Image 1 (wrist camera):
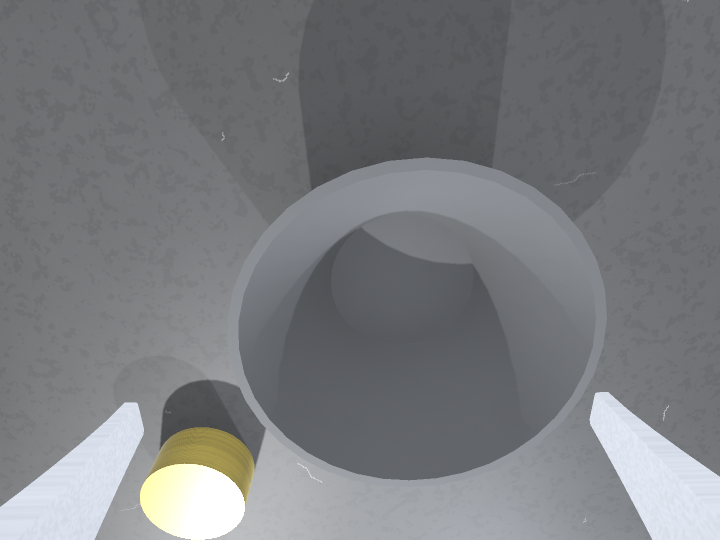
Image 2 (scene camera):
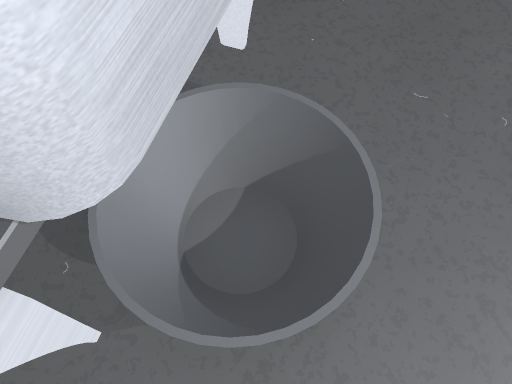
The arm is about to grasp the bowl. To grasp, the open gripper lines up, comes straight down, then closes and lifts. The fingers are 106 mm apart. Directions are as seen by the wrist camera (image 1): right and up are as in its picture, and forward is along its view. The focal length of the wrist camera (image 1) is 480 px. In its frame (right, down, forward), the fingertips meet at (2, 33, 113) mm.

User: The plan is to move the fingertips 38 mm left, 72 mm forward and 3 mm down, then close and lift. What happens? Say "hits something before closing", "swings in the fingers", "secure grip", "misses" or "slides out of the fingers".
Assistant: swings in the fingers

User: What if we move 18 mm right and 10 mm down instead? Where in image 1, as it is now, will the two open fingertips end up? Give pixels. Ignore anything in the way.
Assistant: (217, 459) and (668, 449)

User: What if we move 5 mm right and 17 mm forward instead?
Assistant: (187, 396) and (579, 388)

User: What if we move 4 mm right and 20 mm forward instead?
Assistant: (189, 393) and (571, 385)

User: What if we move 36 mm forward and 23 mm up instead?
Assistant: (193, 307) and (536, 300)

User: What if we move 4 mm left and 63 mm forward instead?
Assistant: (208, 363) and (498, 357)

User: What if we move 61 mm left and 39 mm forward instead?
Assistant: (4, 378) and (340, 371)

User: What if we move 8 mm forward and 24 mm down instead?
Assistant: (155, 500) and (576, 490)
